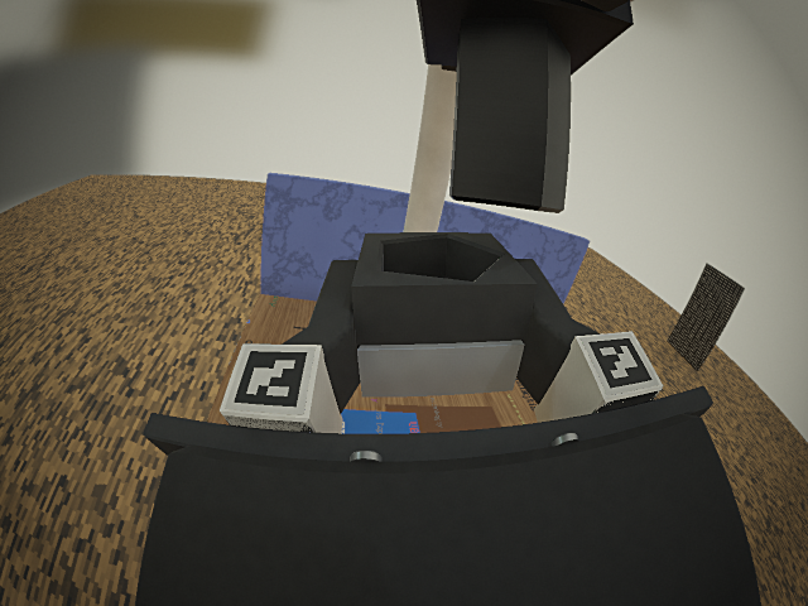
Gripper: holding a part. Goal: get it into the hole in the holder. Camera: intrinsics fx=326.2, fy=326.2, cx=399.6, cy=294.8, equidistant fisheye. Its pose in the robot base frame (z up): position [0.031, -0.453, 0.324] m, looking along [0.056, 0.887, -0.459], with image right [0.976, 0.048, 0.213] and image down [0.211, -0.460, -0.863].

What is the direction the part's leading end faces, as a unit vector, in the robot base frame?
[0.16, -0.16, -0.97]
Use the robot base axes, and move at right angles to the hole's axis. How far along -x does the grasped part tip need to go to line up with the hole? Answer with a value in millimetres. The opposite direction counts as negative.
17
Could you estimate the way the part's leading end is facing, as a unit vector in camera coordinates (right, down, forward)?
[-0.06, 0.95, 0.31]
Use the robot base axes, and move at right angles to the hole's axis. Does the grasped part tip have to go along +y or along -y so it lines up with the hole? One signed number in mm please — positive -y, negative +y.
2
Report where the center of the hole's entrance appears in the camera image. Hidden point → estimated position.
(437, 253)
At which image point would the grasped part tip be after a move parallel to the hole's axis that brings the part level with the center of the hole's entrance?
(498, 252)
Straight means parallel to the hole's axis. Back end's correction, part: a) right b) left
b
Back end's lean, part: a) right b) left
a
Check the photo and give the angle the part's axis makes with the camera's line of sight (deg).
89 deg
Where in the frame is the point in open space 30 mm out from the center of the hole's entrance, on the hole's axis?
(439, 142)
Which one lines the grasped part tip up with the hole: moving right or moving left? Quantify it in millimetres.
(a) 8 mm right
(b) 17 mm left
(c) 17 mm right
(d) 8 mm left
b
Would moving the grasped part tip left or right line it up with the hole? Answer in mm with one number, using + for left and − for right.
17
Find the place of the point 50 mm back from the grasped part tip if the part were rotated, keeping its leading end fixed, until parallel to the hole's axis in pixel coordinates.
(507, 27)
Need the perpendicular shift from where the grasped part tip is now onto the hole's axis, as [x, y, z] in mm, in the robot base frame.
[-17.4, -1.7, -3.9]
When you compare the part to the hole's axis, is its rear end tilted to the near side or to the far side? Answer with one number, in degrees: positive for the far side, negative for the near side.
10
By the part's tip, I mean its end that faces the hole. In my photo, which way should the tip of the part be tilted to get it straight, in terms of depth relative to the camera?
Away from the camera
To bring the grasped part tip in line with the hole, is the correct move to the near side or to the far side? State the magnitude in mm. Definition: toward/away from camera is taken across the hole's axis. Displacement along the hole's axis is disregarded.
Near side, 5 mm
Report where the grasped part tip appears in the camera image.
(502, 205)
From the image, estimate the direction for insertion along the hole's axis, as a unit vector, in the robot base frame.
[0.22, 0.00, -0.98]
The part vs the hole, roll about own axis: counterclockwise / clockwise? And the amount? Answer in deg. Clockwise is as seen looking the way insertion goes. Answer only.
Clockwise, 8 deg
